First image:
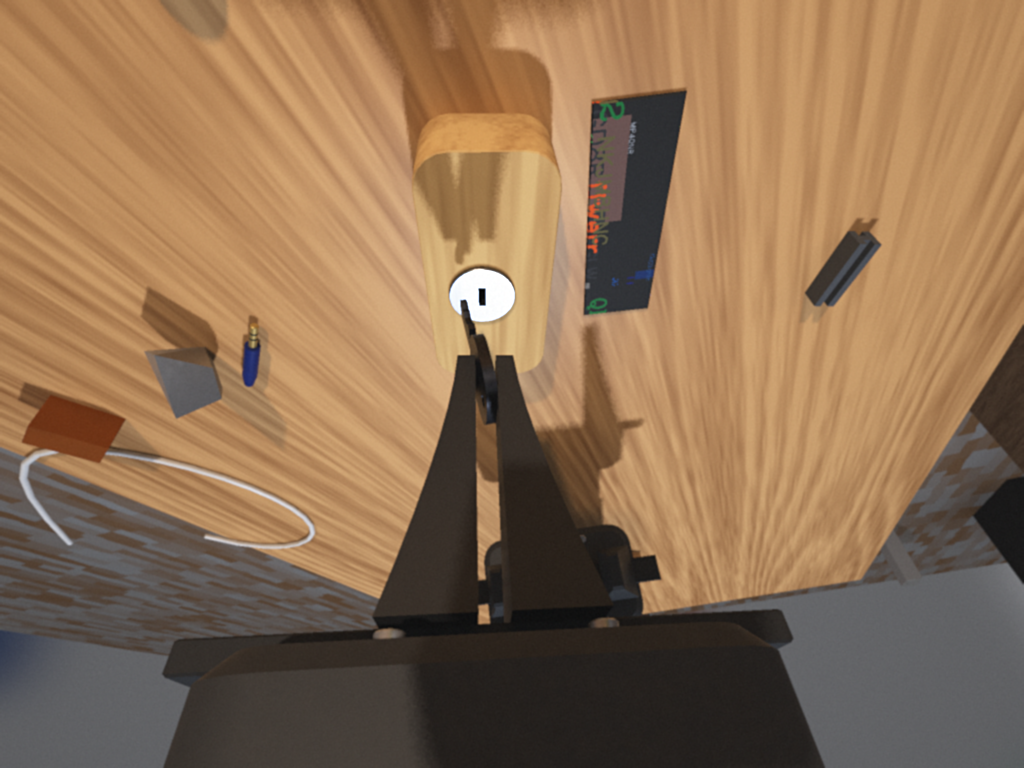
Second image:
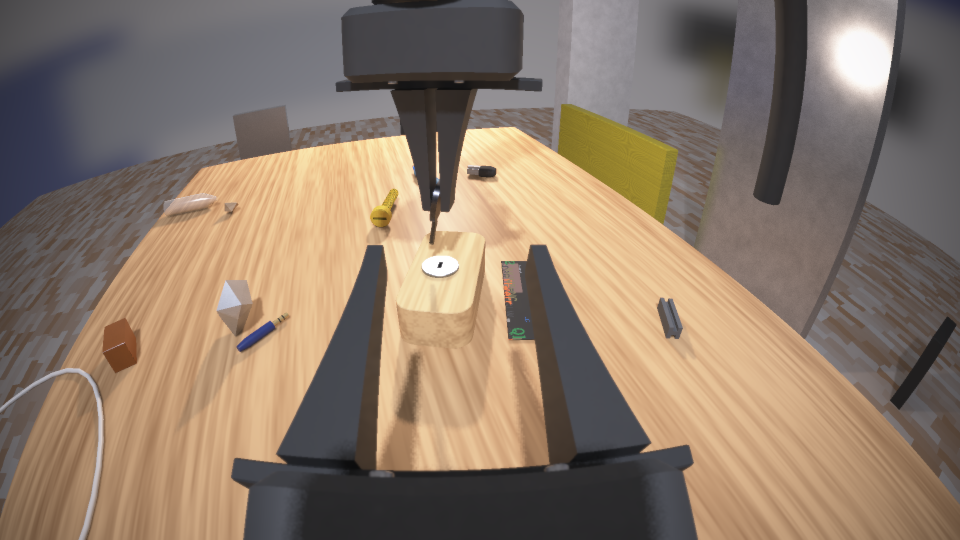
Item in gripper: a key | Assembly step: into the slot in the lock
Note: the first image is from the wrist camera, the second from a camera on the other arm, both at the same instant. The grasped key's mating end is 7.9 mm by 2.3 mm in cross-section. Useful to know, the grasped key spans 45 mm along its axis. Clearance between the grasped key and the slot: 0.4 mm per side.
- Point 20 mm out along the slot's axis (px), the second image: (438, 237)
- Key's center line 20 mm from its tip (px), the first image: (474, 347)

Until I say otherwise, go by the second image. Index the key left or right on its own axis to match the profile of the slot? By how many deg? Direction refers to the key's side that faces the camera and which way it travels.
Right, 2.0 degrees

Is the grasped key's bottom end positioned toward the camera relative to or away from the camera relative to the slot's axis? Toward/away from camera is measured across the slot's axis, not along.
Away

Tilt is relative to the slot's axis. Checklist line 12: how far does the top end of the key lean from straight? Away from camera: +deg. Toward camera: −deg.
-7.4°

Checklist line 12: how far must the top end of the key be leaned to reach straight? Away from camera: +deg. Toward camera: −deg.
7.4°
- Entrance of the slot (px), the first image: (482, 297)
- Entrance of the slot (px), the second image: (440, 265)
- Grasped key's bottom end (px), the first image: (463, 301)
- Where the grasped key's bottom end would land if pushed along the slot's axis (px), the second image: (432, 258)
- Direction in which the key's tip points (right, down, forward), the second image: [-0.18, 0.76, 0.62]
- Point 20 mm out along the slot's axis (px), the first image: (483, 335)

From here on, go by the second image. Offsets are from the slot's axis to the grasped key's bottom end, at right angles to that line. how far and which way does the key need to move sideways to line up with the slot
4.6 mm right

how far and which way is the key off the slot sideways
4.6 mm left
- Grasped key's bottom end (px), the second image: (431, 243)
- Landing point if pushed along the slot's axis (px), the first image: (463, 280)

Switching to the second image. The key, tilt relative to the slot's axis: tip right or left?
Left

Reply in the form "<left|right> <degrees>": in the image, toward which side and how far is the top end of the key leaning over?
right 9.1
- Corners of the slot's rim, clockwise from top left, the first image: (477, 287), (486, 287), (486, 306), (478, 306)
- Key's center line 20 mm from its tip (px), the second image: (435, 217)

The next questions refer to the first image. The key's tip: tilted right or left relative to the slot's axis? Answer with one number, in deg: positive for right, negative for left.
-10.7

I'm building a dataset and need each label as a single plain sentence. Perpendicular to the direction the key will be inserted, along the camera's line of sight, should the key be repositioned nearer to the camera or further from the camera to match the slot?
It should be repositioned further from the camera.

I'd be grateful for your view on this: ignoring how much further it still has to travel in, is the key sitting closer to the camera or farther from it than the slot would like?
closer
